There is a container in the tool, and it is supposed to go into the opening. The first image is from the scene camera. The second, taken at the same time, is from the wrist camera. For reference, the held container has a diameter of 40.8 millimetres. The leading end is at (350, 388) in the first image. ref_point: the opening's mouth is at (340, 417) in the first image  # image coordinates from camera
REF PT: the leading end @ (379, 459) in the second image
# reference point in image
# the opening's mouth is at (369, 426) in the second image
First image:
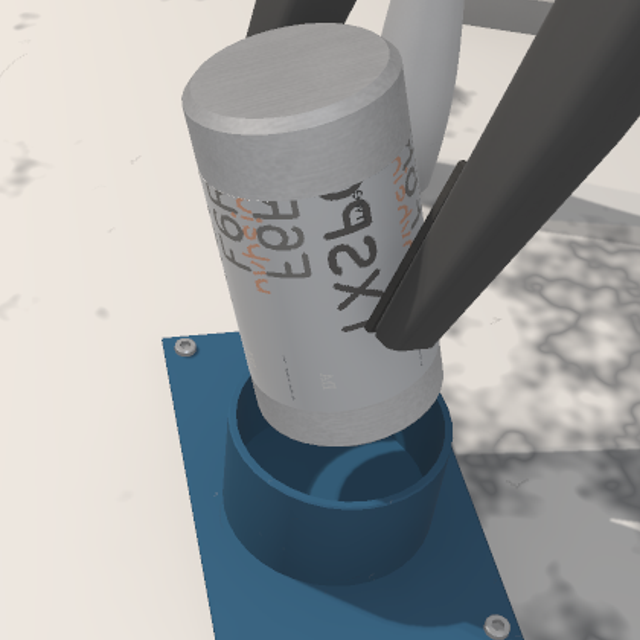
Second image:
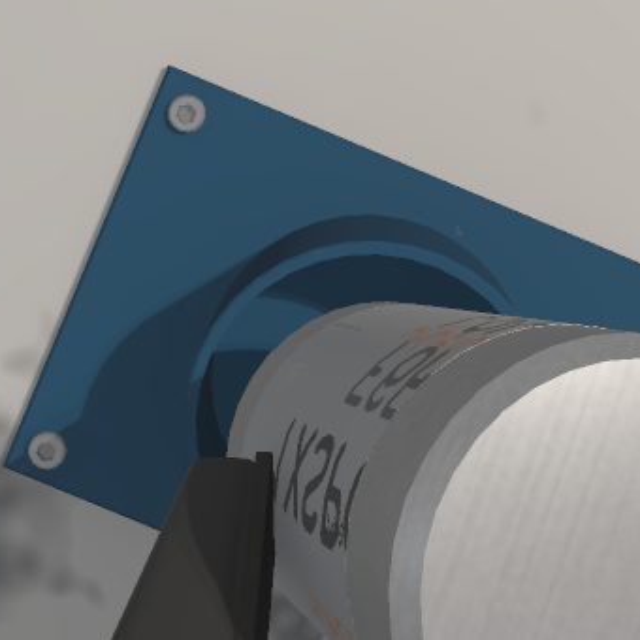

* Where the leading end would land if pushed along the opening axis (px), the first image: (346, 410)
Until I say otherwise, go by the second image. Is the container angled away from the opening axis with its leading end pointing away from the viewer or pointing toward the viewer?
Away
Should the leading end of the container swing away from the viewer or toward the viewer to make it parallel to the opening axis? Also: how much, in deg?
Toward, 7 deg
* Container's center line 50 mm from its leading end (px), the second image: (517, 528)
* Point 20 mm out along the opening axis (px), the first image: (351, 354)
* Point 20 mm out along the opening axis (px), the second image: (372, 469)
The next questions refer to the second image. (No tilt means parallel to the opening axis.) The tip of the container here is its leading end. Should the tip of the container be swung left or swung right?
It should be swung right.
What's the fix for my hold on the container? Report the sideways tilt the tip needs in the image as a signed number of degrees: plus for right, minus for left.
15°
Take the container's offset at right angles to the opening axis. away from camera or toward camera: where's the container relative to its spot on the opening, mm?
away from camera, 2.6 mm
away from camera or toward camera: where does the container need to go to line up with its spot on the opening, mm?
toward camera, 2.6 mm
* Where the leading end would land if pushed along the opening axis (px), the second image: (377, 444)
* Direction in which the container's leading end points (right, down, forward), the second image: [-0.25, 0.07, 0.97]
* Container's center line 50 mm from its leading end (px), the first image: (312, 194)
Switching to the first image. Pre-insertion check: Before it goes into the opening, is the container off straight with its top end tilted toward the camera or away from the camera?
Its top end is tilted 5° away from the camera.
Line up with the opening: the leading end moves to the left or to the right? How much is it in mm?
Left, 1.0 mm
